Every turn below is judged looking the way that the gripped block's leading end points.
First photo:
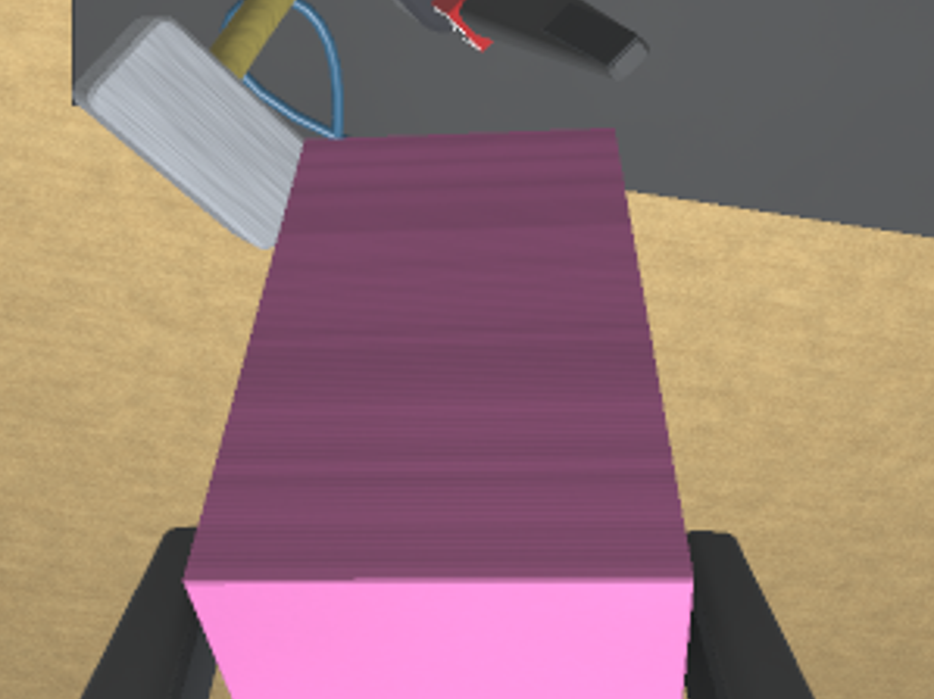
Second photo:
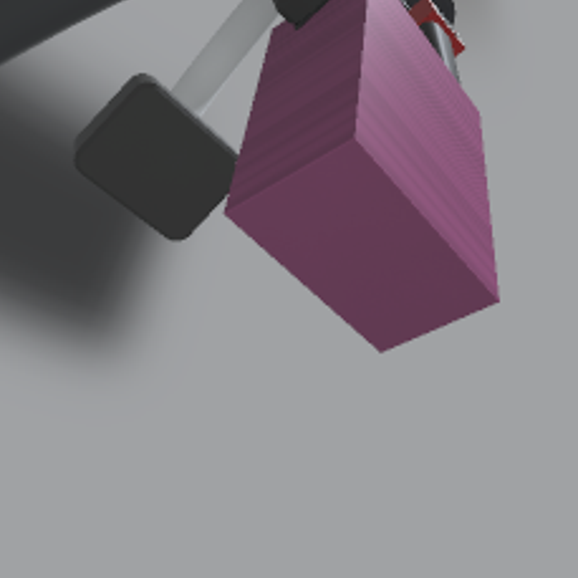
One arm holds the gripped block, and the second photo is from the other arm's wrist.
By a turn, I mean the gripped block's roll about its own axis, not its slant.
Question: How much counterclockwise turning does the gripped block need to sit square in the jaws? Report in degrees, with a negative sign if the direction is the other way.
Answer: -5
